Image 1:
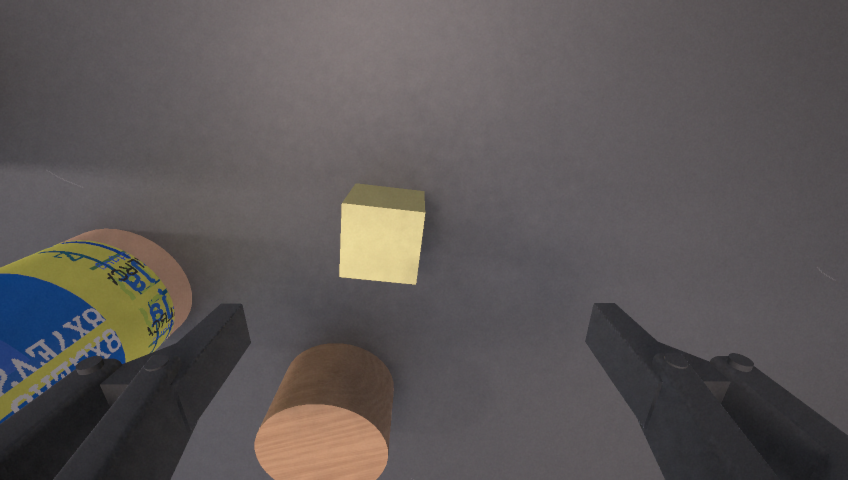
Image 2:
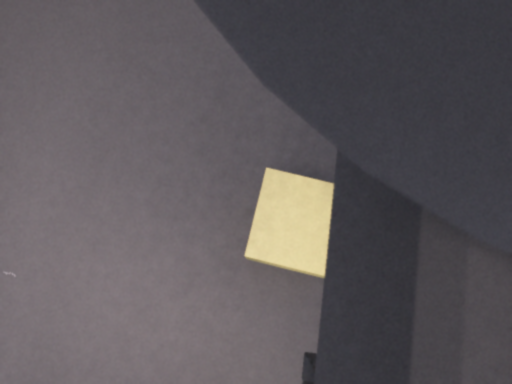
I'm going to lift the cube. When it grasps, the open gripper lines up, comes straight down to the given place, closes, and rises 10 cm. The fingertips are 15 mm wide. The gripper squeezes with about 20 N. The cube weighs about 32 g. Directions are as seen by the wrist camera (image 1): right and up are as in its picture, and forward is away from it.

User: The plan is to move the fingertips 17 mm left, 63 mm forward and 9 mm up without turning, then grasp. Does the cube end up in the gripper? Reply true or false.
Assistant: false

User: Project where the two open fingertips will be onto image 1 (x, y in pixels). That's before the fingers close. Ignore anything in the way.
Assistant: (276, 275) and (495, 275)

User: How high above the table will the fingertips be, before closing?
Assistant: 10 mm

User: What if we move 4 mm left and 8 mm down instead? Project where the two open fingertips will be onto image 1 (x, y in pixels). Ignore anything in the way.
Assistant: (234, 349) and (576, 348)

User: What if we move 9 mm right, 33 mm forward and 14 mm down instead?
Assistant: (310, 338) and (574, 337)

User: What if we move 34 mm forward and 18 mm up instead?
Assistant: (288, 261) and (551, 261)

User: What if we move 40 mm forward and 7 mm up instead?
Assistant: (295, 285) and (546, 285)

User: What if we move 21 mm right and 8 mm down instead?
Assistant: (312, 348) and (654, 347)

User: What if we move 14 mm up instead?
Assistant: (246, 279) and (589, 278)
